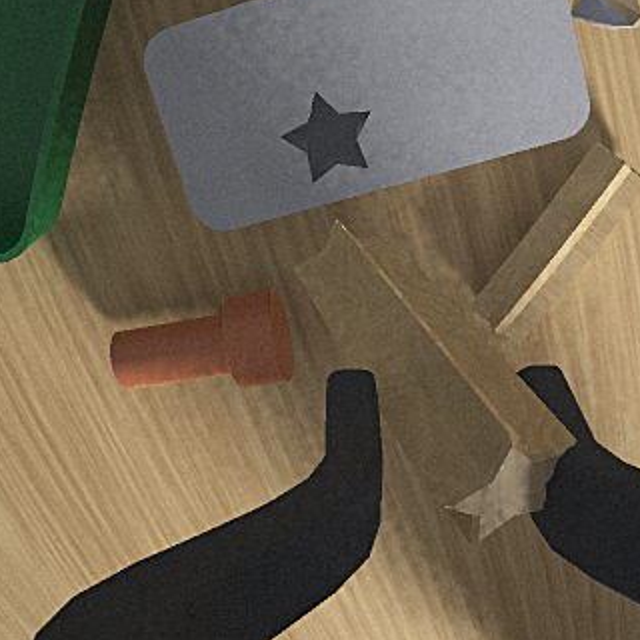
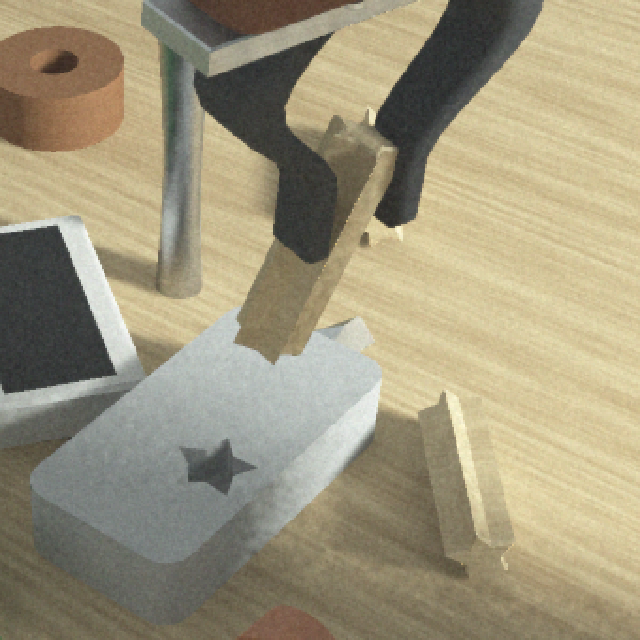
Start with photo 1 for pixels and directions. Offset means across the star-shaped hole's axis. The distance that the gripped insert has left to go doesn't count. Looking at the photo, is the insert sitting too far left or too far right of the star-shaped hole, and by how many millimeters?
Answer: Too far right, 4 mm

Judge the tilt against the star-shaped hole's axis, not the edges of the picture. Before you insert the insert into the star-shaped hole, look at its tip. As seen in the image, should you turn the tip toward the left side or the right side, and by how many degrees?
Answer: The right side, 20 degrees

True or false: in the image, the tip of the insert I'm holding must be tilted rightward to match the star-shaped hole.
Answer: True

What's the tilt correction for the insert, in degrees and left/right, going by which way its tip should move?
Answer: 20° right

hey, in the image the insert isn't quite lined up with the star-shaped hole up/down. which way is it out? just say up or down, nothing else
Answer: down

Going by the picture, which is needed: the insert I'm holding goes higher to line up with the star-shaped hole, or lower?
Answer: higher

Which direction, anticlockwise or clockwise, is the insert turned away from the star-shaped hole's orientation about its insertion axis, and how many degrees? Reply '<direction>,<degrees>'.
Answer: clockwise,5

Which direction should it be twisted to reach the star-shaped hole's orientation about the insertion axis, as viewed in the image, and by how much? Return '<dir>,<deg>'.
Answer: counterclockwise,5

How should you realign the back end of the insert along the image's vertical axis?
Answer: Tilt it up
